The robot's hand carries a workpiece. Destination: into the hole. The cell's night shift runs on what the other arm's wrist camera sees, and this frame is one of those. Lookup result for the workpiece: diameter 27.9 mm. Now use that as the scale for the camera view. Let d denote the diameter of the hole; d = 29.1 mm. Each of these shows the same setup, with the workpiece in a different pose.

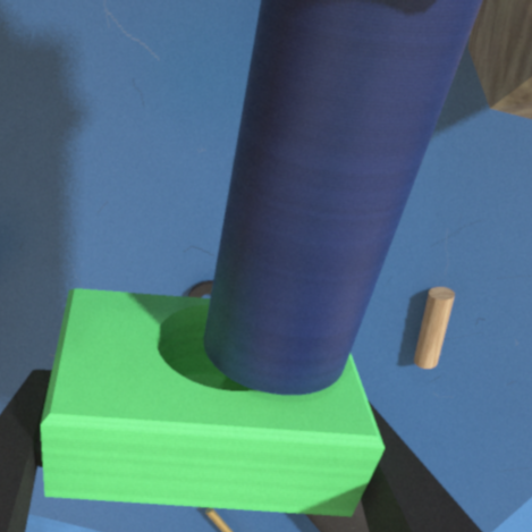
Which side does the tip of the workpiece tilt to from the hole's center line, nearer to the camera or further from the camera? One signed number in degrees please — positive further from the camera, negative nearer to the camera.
0

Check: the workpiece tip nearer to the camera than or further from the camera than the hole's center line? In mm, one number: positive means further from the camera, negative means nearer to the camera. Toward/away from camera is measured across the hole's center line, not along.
-1.9
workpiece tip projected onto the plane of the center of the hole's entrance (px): (270, 359)

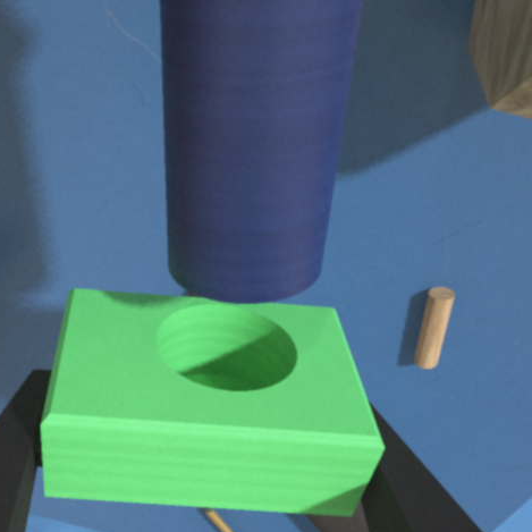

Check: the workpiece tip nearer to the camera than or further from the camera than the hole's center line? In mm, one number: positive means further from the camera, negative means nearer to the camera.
0.0
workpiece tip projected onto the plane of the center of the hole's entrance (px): (227, 344)

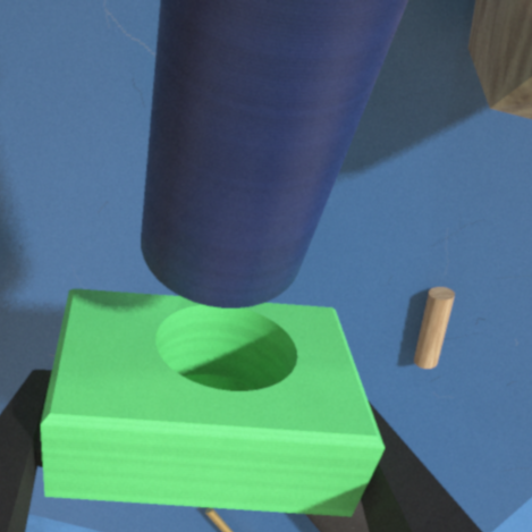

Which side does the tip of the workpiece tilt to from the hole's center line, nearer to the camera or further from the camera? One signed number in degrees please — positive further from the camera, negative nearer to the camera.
16

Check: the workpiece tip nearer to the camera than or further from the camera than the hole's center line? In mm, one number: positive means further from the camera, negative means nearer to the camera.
-5.7
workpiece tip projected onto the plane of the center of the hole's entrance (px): (202, 357)

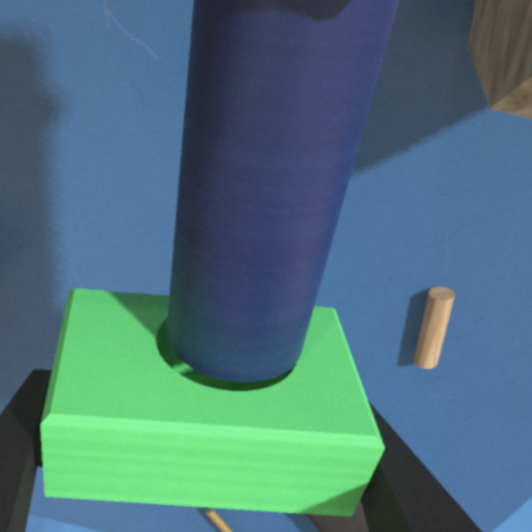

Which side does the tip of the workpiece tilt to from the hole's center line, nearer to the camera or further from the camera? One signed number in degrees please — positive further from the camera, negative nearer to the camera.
1

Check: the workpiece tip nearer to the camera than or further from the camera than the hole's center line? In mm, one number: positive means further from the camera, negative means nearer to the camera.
1.8
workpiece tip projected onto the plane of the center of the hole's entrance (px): (233, 340)

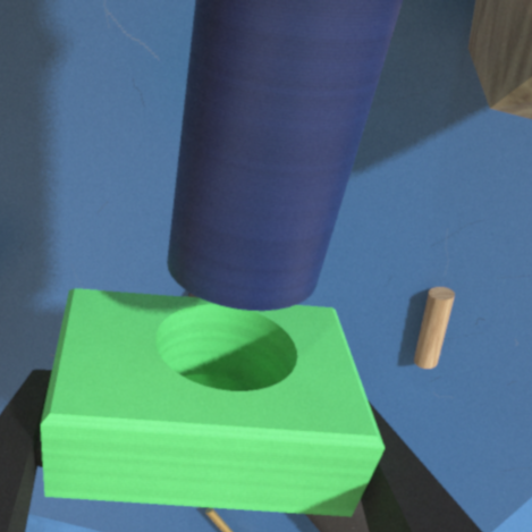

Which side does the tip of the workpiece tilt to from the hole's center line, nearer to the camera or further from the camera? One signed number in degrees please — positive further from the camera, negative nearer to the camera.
0

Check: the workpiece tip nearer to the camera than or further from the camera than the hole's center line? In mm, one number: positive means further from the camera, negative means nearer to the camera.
0.0
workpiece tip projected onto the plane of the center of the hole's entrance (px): (226, 344)

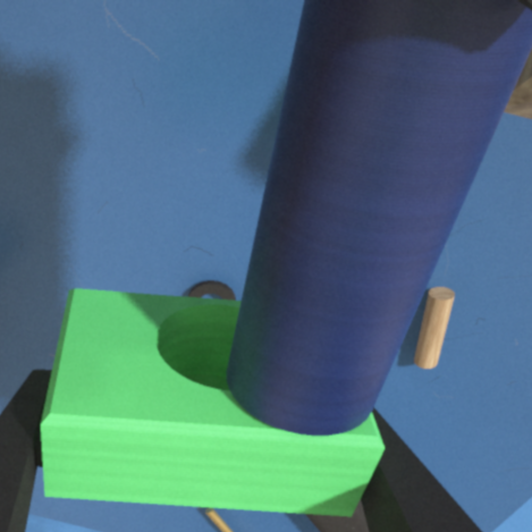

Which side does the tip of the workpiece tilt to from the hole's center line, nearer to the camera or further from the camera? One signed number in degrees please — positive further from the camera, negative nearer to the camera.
0

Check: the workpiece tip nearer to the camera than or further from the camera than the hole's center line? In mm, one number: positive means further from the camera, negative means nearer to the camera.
-8.4
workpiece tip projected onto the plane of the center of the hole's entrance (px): (297, 387)

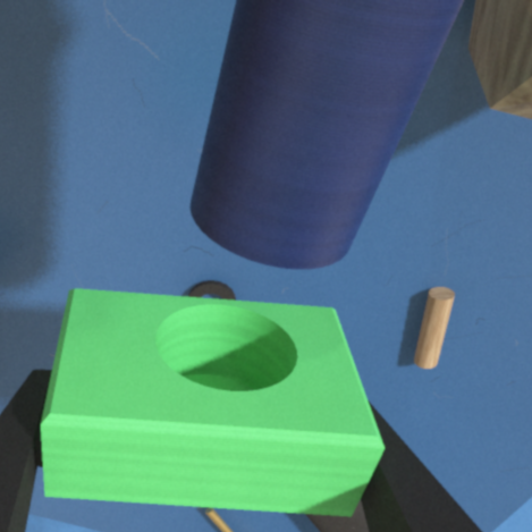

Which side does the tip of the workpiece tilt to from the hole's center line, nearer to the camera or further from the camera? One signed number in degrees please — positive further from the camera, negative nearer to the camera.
3

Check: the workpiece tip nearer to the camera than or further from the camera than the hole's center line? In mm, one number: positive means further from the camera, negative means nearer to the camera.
-2.8
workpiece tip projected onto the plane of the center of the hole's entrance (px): (240, 355)

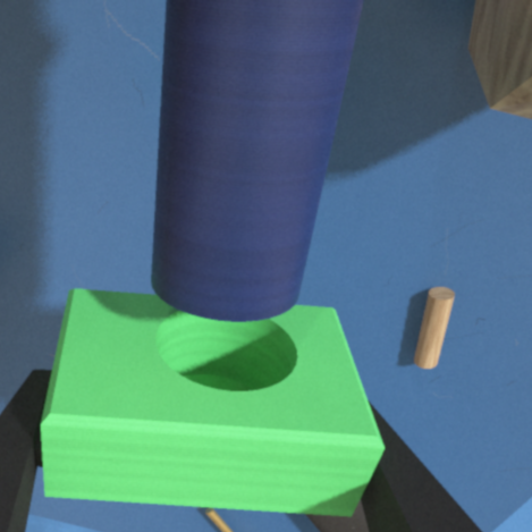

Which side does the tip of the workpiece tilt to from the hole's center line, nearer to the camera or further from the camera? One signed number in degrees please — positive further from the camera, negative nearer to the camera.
-4

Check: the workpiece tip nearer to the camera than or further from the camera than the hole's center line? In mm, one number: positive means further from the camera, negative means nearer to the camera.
-0.8
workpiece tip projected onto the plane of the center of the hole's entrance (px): (213, 344)
